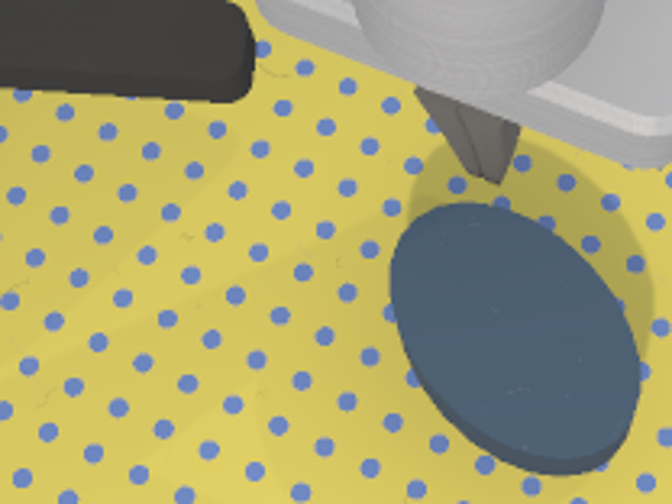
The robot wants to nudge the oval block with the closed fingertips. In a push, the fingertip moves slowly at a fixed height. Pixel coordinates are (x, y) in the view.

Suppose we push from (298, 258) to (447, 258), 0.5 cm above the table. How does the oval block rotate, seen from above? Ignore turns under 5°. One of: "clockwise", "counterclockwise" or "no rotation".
clockwise
